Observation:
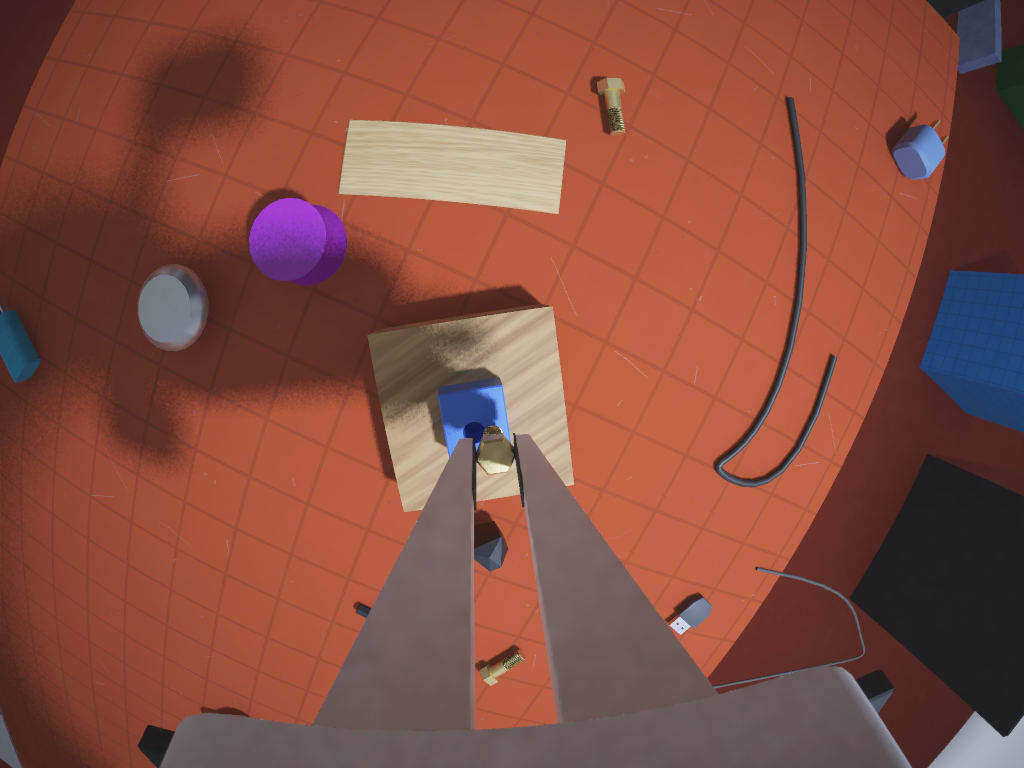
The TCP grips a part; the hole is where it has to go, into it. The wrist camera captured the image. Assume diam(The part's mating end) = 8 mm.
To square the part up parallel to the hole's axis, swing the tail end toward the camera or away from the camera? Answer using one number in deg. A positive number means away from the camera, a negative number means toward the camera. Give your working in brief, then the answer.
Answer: Leading end at [493, 434]
20 mm back along its center line: [494, 449]
If it were straight, that would be at [496, 450]
The difference has a component of 1.3 px toward the camera
At about 2.65 px/mm, that's 1.3 / 2.65 = 0.5 mm
Its tail end leans asin(0.5 / 20) = 1° that way, so its leading end points away from the camera
Answer: +1
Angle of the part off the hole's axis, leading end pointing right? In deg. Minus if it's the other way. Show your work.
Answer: Leading end at [493, 434]
20 mm back along its center line: [494, 449]
If it were straight, that would be at [496, 450]
The difference has a component of 1.5 px left
At about 2.81 px/mm, that's 1.5 / 2.81 = 0.5 mm
Its tail end leans asin(0.5 / 20) = 1° that way, so its leading end points right
Answer: +1
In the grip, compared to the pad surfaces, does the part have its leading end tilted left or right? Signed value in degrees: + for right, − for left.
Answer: -1
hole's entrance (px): [474, 432]
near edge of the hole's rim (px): [472, 421]
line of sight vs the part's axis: 16°
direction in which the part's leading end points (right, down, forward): [-0.06, -0.17, 0.98]
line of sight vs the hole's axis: 17°
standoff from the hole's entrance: 4.7 mm
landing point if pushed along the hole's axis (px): [492, 431]
